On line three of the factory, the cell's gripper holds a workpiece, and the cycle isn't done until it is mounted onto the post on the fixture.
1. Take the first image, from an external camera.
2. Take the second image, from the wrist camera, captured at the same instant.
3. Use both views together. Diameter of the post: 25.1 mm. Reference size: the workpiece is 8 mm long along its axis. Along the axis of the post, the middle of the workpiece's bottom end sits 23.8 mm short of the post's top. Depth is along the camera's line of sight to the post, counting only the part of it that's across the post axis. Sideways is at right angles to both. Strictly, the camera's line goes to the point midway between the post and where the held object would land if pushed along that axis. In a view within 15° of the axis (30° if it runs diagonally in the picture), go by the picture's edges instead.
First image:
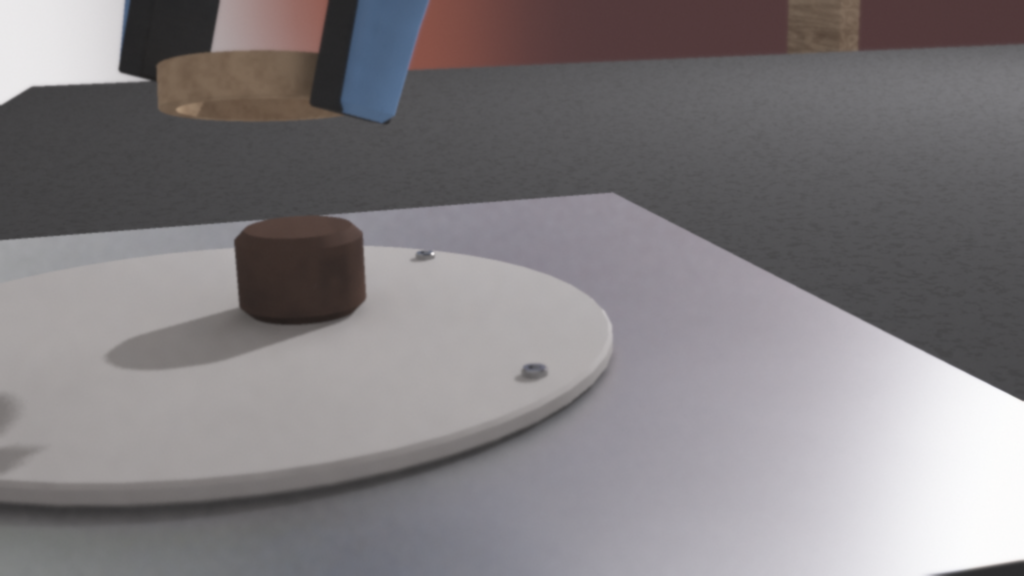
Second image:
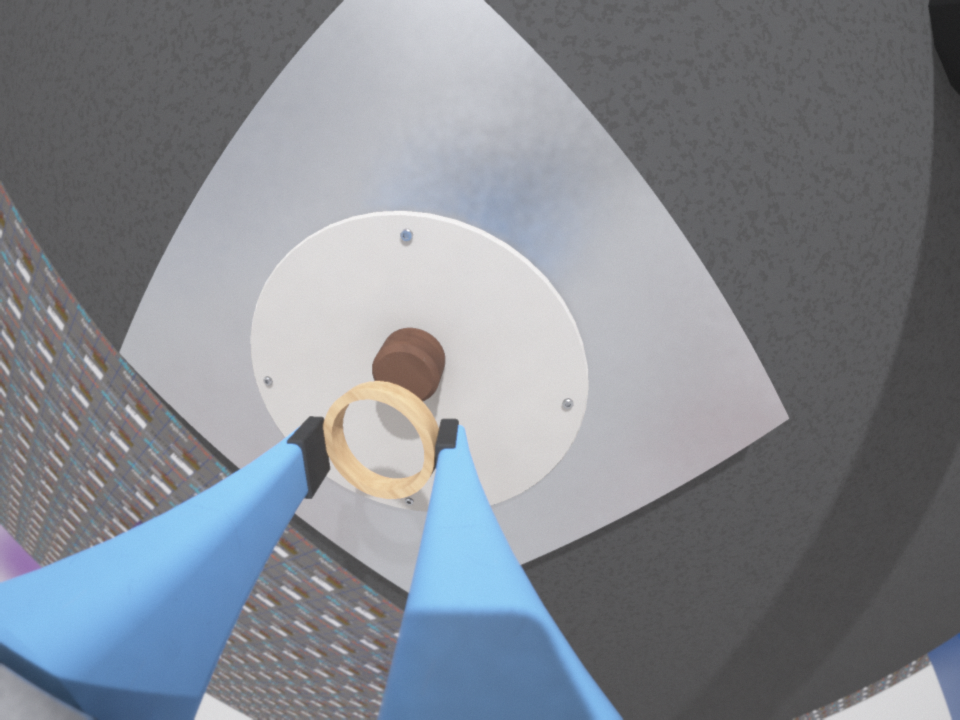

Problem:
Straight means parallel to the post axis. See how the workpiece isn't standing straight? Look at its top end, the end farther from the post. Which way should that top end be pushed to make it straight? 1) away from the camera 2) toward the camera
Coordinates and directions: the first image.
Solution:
2

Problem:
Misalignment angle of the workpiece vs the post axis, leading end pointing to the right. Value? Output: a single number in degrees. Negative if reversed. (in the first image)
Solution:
-2

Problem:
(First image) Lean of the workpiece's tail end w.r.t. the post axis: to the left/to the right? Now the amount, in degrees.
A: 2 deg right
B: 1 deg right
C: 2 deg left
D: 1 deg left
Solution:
A

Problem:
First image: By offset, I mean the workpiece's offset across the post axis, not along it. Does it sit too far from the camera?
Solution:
No.

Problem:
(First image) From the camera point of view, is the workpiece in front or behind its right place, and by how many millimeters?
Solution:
In front, 6 mm

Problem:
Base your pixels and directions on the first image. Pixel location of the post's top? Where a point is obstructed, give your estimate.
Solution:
[298, 226]

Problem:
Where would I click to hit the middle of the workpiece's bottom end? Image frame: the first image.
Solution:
[263, 109]

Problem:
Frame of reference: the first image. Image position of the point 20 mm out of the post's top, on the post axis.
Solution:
[291, 124]

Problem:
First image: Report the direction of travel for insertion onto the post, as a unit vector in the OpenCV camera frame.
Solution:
[0.02, 0.97, 0.26]

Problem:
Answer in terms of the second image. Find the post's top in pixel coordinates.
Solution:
[403, 377]

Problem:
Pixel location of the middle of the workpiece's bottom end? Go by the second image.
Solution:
[386, 436]

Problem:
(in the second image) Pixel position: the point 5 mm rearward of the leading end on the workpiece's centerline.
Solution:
[379, 443]

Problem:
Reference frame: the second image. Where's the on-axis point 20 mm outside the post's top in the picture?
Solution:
[388, 410]

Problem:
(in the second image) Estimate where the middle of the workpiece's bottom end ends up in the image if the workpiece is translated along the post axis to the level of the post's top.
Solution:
[403, 395]

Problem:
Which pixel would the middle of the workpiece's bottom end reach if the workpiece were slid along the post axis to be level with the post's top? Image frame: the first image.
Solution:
[272, 234]
